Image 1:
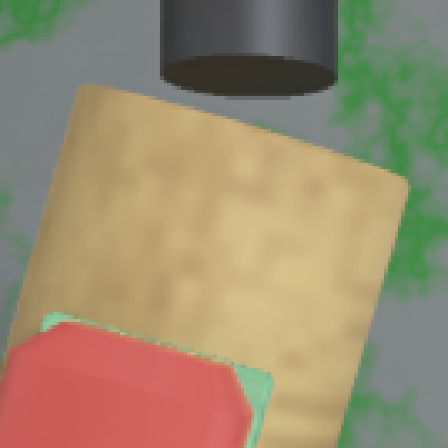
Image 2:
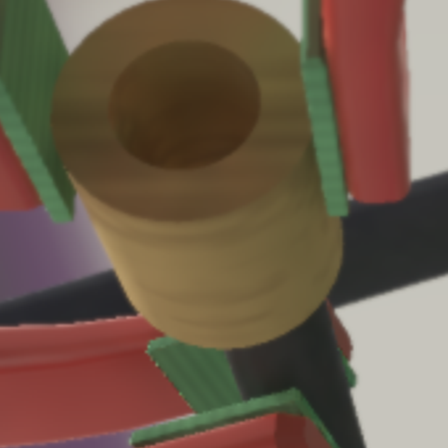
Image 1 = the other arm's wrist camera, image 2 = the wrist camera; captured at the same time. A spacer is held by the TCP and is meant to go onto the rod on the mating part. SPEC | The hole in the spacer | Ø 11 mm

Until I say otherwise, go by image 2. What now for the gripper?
Tilt the spacer's rear end 18 deg away from the camera, pivoting on its leading end. Move the spacer 1.5 mm right and 0.8 mm toward the camera. Then push it straight on.
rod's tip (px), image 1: [249, 77]
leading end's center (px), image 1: [248, 134]
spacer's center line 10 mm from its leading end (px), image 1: [201, 300]
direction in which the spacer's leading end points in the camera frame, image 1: [0.28, -0.96, -0.03]
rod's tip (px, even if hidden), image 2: [260, 281]
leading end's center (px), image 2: [230, 248]
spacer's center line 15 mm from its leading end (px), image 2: [196, 142]
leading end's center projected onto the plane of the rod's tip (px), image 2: [241, 281]
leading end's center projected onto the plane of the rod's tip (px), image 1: [248, 70]
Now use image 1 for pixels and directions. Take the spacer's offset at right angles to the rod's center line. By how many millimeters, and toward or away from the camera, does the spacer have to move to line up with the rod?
1.7 mm away from the camera.
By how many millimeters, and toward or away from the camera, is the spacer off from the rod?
1.7 mm toward the camera.
